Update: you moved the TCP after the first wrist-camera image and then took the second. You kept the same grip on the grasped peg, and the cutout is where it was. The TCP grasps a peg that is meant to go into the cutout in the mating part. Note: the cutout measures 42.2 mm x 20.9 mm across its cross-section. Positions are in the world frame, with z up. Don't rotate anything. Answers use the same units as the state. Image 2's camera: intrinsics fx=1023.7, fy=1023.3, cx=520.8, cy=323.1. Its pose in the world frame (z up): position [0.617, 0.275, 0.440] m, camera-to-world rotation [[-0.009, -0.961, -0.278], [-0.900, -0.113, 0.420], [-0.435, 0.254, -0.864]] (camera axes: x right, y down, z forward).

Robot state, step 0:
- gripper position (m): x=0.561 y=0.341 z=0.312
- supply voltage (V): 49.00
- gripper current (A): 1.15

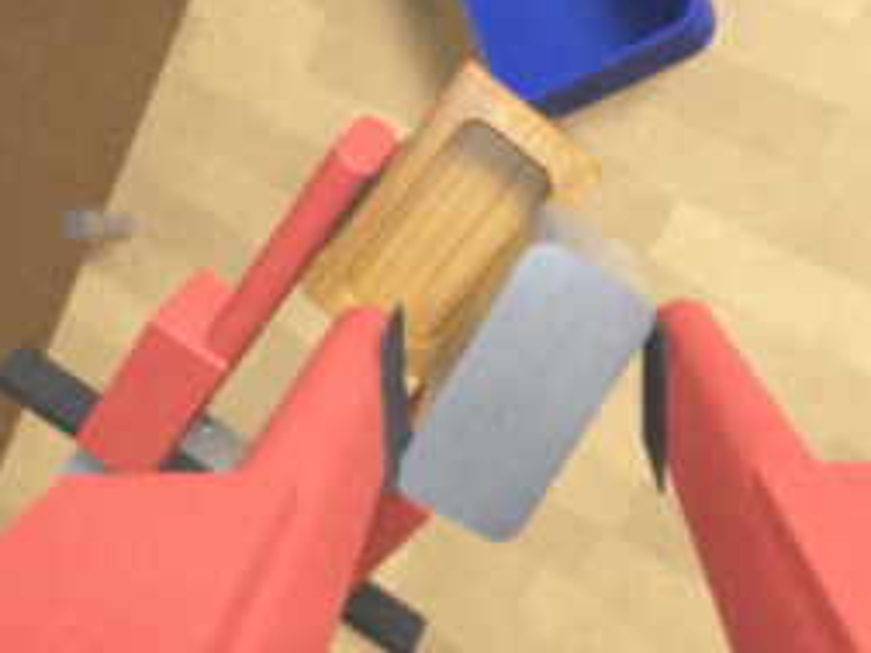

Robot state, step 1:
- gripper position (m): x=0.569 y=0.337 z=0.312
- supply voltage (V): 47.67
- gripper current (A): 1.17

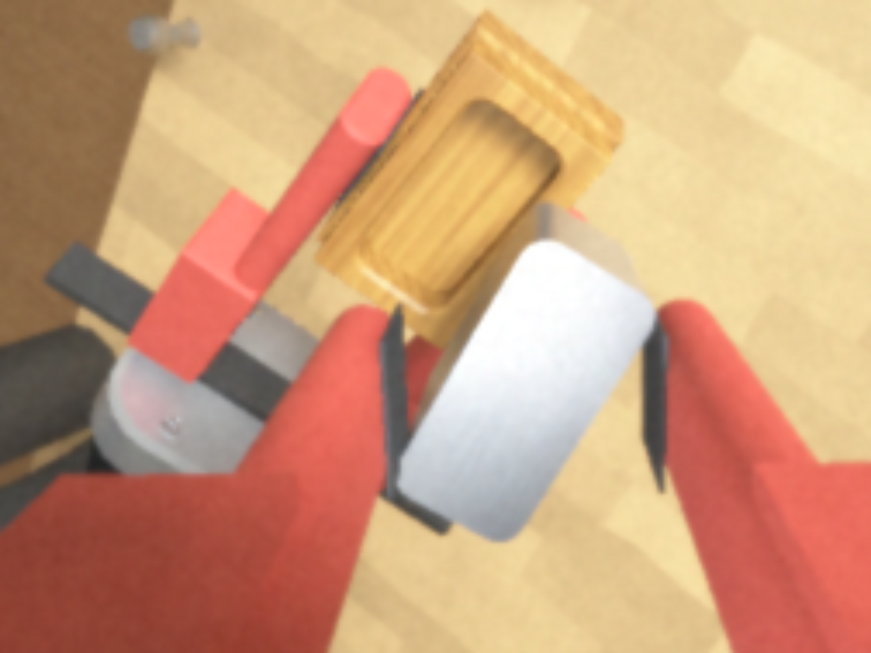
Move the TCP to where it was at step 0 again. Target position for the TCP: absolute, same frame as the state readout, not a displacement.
x=0.561 y=0.341 z=0.312
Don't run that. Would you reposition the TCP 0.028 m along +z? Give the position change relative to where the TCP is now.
x=0.000 y=0.000 z=0.028
